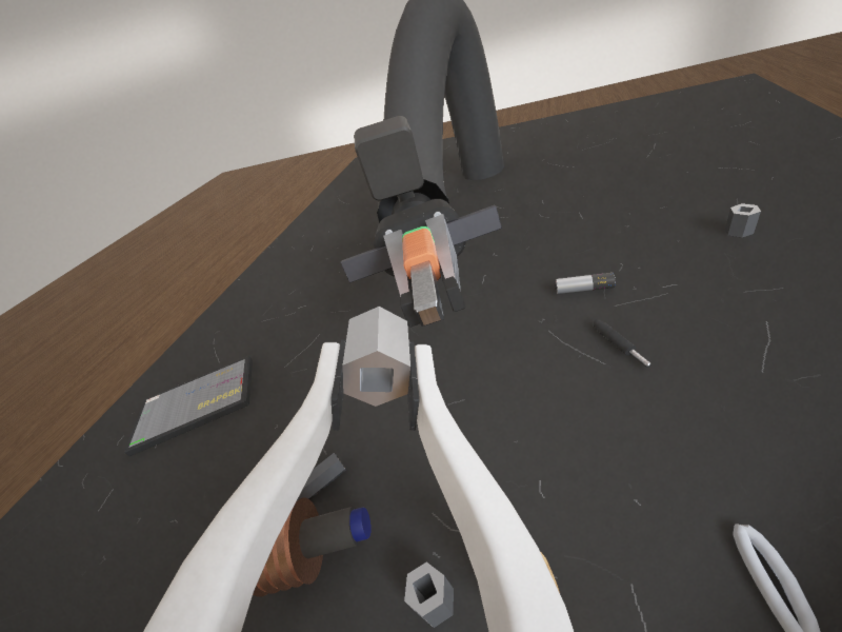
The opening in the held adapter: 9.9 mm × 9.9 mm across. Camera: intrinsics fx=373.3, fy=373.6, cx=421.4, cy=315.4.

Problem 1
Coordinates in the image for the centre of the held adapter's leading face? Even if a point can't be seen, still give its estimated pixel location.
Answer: [378, 333]
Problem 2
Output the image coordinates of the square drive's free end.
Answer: [429, 315]
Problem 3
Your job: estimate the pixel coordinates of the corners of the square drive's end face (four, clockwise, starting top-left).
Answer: [416, 311], [436, 304], [442, 320], [423, 326]
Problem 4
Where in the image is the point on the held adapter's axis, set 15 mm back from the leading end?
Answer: [377, 361]
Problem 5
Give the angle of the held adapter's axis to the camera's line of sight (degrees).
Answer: 37
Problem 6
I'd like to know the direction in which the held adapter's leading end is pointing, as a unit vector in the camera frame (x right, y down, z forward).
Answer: [-0.08, -0.56, 0.82]
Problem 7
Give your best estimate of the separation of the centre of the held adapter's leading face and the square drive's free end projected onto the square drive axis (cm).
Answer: 1.14
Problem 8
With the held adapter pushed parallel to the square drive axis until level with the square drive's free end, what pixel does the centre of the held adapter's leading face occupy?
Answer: [379, 314]
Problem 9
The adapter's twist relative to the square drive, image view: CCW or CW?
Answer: CW
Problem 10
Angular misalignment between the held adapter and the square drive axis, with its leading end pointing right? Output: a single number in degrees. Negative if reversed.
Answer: -1
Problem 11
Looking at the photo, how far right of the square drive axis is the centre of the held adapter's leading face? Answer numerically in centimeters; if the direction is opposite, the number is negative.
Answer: -1.90
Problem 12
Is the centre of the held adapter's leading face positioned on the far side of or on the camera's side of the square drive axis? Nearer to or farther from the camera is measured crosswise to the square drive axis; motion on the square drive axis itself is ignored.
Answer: camera's side
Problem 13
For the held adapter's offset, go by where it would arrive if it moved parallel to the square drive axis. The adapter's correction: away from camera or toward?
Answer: Away from the camera.
